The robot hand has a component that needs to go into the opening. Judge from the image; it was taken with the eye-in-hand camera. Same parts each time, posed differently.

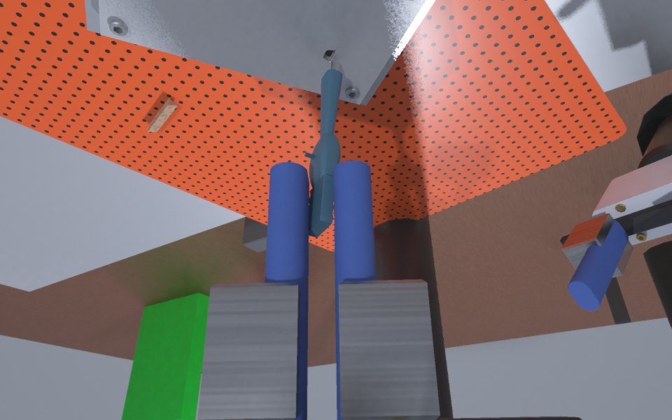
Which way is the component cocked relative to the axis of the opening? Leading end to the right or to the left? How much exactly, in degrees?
Right, 4 degrees

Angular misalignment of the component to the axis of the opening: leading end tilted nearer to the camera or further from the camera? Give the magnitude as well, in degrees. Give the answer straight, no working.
Further, 2 degrees

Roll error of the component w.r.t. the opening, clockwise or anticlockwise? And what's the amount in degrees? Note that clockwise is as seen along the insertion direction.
Clockwise, 4 degrees

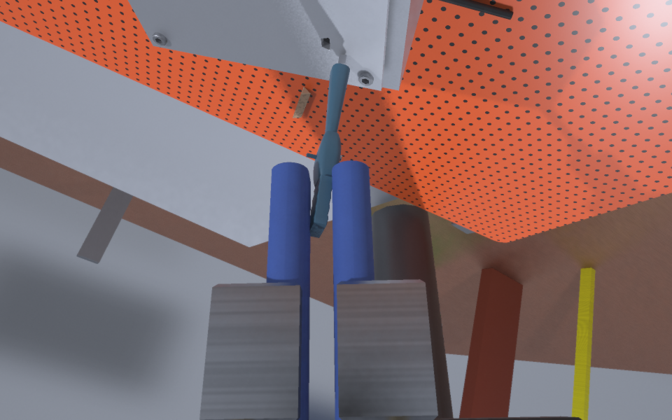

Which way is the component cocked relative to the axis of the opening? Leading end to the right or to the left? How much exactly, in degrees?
Left, 8 degrees

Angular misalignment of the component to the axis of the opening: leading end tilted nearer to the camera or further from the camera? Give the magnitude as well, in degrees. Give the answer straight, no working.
Further, 6 degrees

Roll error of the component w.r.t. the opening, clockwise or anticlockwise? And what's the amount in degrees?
Clockwise, 16 degrees

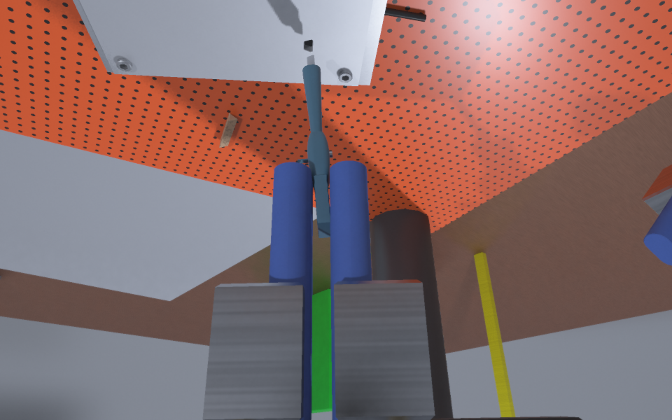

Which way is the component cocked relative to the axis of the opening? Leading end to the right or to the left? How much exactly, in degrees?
Left, 4 degrees

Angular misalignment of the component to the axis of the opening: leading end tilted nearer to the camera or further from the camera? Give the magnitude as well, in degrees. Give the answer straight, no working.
0 degrees

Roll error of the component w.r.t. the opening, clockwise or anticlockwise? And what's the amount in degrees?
Anticlockwise, 5 degrees

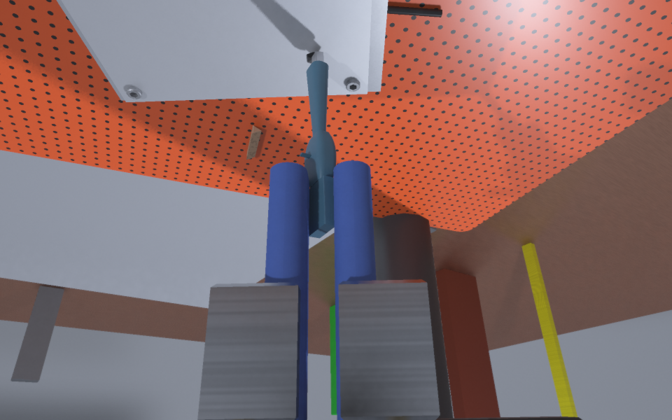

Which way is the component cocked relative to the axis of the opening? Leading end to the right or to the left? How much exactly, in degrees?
Left, 1 degree

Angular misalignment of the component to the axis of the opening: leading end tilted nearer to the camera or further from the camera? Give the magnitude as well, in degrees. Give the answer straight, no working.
Nearer, 3 degrees

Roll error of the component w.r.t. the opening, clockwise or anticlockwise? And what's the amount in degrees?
Clockwise, 30 degrees

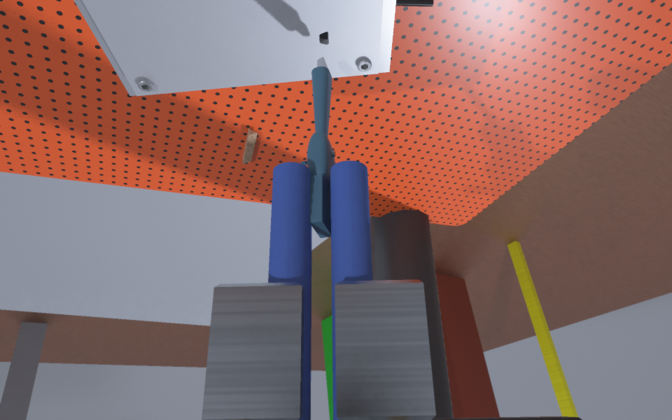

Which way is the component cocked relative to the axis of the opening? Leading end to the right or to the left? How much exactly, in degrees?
Right, 5 degrees

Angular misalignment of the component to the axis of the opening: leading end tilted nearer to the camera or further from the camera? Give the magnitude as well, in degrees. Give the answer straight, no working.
0 degrees

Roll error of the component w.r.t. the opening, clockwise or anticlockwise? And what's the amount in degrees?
Anticlockwise, 14 degrees

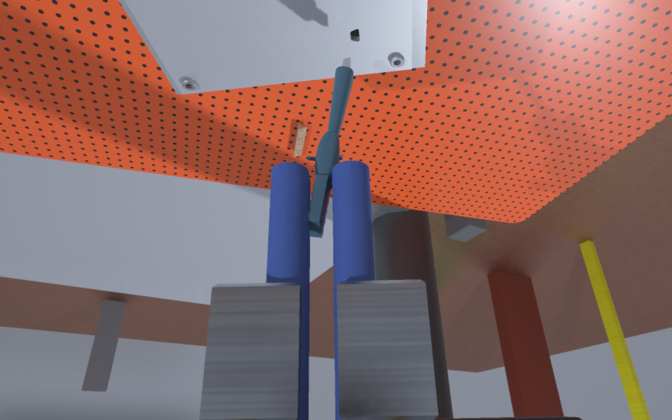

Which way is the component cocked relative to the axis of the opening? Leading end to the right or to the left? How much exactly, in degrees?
Right, 9 degrees

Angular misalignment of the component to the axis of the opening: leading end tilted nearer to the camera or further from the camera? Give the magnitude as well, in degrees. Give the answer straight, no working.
0 degrees

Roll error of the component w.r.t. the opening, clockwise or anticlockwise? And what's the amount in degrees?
Clockwise, 6 degrees

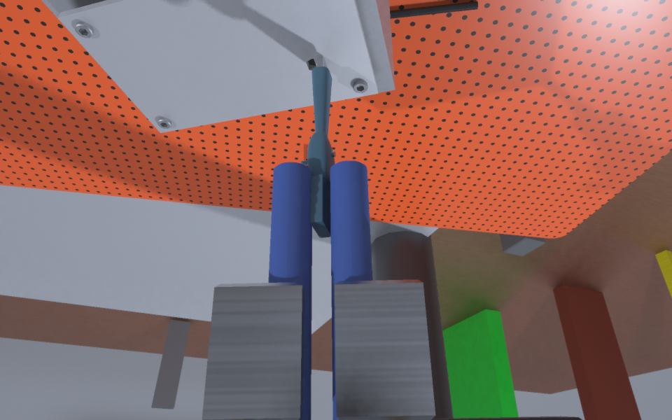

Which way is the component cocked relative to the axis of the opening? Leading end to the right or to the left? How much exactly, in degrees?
Left, 2 degrees

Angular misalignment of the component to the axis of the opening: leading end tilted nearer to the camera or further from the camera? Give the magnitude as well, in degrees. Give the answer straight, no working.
Nearer, 2 degrees

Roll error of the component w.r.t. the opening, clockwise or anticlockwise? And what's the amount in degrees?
Clockwise, 1 degree

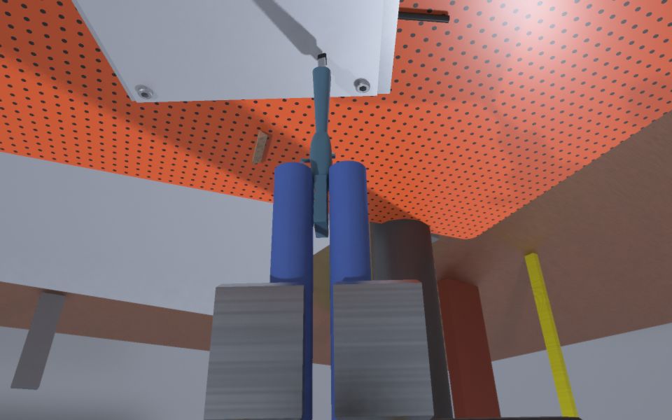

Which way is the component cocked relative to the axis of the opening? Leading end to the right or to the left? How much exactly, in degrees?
0 degrees

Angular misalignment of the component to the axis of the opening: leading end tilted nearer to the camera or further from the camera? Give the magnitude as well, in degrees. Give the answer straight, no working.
0 degrees

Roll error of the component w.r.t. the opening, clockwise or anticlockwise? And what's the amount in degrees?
0 degrees
